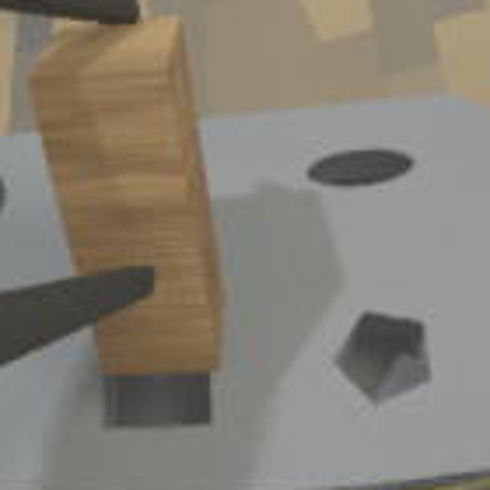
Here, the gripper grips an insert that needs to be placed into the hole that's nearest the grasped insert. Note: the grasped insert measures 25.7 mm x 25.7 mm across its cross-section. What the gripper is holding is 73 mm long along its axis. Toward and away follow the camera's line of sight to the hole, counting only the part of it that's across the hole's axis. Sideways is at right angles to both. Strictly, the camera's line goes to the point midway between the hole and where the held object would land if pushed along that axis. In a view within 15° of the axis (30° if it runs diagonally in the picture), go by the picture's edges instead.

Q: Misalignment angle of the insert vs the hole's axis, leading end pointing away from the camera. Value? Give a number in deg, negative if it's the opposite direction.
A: -27.3
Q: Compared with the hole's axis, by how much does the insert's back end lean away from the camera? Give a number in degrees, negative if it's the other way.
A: 27.3
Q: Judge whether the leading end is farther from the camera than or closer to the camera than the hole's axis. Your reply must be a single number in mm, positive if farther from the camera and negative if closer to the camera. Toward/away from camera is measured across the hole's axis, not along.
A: 1.7
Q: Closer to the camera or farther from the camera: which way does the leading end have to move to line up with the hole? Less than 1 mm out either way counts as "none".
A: closer
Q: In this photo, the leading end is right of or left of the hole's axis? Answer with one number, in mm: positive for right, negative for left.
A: 7.7
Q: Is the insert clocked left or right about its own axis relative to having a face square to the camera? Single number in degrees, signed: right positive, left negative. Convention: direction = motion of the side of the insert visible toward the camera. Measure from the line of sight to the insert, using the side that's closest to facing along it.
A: -14.3
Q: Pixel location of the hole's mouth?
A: (155,374)
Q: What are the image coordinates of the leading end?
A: (167,335)
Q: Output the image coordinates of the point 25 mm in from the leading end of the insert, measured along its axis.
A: (148,249)
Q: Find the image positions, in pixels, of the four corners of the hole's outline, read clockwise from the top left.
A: (103,326), (207,321), (210,423), (102,427)
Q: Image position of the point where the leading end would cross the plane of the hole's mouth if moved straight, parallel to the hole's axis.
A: (177,352)
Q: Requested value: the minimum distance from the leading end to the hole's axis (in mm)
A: 7.9
